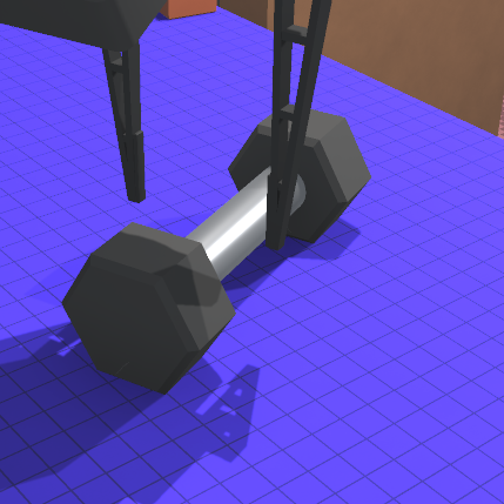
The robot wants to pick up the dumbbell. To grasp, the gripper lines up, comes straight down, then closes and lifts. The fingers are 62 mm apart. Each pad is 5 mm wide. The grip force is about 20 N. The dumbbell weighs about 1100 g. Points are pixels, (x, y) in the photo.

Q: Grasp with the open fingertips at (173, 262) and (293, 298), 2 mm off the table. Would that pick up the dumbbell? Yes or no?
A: Yes
